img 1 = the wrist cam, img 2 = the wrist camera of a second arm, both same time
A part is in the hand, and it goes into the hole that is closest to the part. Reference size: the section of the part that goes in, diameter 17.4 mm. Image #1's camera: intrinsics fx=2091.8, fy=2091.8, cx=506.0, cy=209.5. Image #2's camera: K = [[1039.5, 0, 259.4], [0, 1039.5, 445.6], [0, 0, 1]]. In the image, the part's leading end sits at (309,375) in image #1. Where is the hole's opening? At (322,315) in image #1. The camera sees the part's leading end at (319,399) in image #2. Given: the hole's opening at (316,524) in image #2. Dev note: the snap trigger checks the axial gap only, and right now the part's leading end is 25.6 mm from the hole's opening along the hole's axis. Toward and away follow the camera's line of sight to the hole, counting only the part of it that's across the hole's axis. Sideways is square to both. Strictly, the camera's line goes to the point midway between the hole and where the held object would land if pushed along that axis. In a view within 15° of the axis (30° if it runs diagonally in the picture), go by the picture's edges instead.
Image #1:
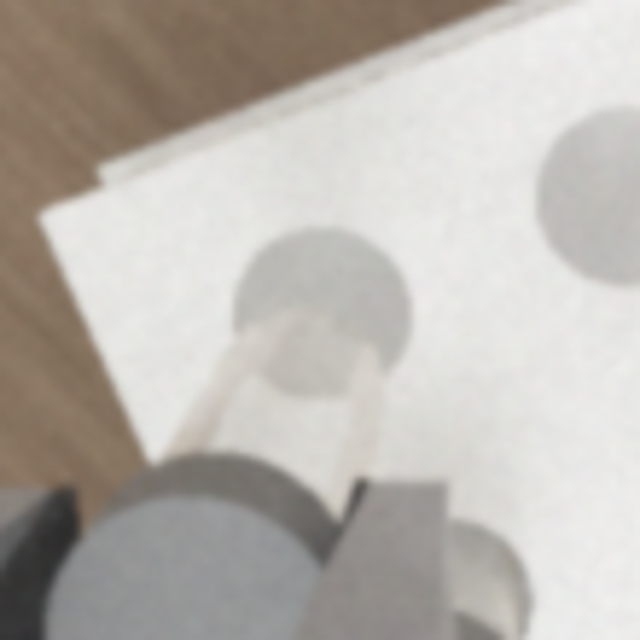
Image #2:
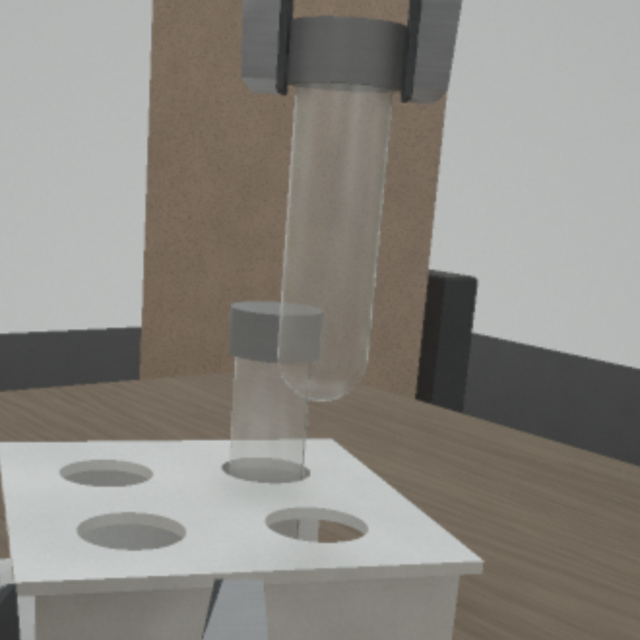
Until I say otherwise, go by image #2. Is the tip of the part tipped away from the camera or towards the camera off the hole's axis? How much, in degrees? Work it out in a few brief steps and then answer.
If it were straight, the part would be seen about 77° from end-on
It's seen about 77° from end-on
Its tail end leans 77 - 77 = 0°
=> 0 degrees
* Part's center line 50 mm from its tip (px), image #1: (233,548)
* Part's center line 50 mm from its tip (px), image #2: (340,130)
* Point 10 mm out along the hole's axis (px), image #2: (320,476)
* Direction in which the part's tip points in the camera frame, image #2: [-0.06, 0.96, 0.26]
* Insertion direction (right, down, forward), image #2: [-0.06, 0.96, 0.26]
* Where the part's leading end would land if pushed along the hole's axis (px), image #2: (309,523)
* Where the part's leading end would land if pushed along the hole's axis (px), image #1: (335,314)
